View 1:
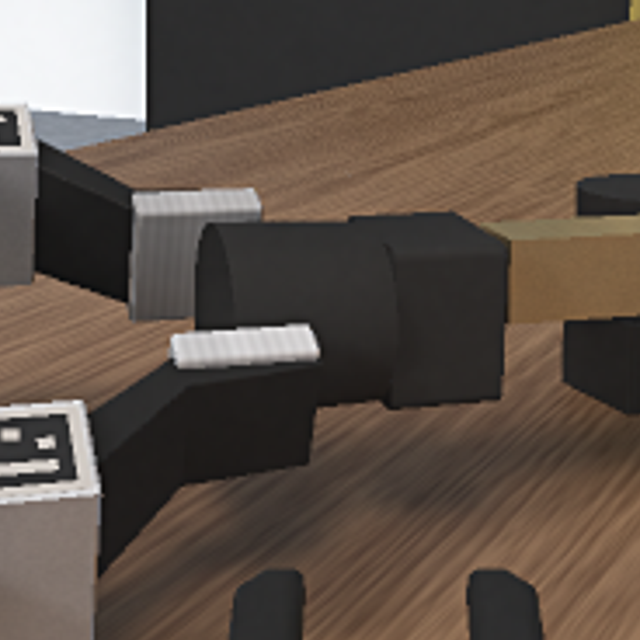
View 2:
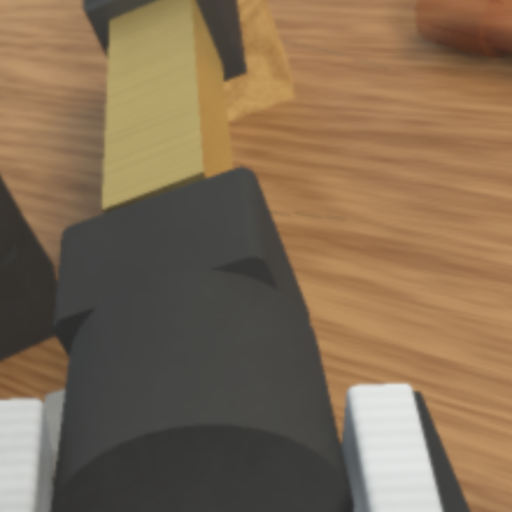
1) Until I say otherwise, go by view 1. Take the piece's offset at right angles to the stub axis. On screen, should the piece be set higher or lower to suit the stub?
higher
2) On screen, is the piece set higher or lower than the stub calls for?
lower
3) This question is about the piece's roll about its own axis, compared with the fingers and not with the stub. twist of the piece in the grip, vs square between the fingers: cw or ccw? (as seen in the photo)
ccw
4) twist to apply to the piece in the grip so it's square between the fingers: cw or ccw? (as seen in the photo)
cw
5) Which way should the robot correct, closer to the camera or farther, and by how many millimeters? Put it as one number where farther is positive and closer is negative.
-1 mm
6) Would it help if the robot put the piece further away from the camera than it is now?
No
